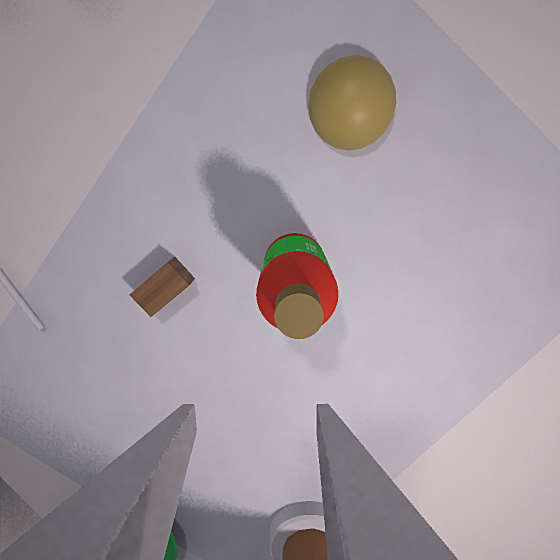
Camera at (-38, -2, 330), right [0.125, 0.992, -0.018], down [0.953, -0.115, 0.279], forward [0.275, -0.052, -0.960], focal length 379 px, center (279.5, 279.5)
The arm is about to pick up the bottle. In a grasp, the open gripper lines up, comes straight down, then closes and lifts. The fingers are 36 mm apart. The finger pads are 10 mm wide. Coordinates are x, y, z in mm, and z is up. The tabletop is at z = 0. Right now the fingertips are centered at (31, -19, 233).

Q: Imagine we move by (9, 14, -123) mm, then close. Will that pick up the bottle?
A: Yes

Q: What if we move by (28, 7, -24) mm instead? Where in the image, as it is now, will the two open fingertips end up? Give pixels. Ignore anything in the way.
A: (242, 439) and (337, 439)

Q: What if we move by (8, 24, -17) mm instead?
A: (279, 398) and (384, 397)

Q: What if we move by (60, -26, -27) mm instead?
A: (175, 506) and (262, 506)

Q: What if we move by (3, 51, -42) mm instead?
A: (347, 344) and (437, 343)

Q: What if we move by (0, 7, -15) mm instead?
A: (227, 387) and (335, 387)

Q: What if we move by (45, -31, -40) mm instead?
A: (167, 454) and (249, 454)

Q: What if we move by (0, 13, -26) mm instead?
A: (246, 369) and (345, 368)

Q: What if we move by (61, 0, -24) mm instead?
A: (237, 510) and (327, 510)
